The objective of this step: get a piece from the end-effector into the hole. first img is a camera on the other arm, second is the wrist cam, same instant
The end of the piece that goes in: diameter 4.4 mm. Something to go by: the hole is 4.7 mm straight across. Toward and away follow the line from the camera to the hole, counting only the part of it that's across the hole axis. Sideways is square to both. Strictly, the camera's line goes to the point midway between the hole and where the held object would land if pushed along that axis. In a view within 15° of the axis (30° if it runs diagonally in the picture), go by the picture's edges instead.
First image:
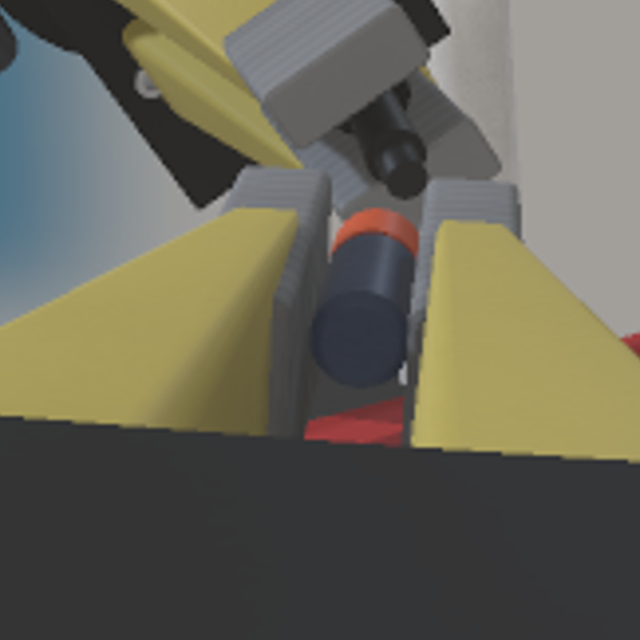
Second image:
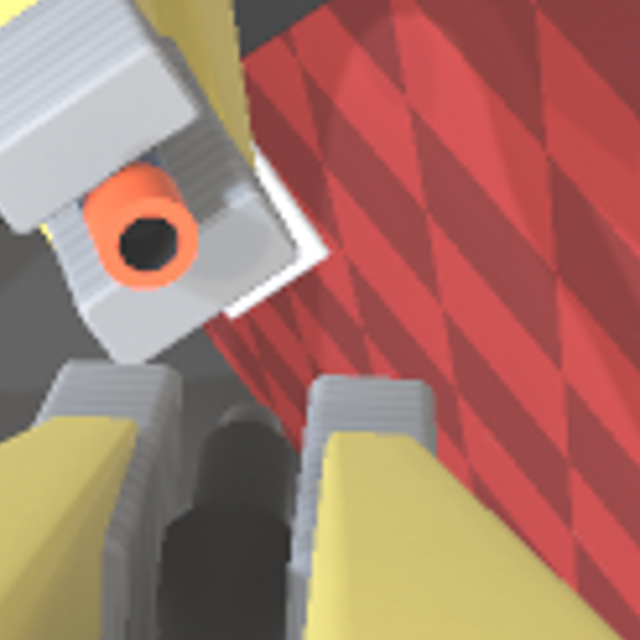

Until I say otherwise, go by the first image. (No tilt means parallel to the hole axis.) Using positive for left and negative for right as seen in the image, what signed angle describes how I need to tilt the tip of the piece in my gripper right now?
16°
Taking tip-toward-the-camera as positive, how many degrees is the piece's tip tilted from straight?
-9 degrees
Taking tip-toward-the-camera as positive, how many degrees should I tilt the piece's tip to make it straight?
9 degrees
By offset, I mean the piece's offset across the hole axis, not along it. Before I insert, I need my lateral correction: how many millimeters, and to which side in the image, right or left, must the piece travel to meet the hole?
1 mm, left
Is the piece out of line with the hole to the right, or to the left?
right
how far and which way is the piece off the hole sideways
1 mm right
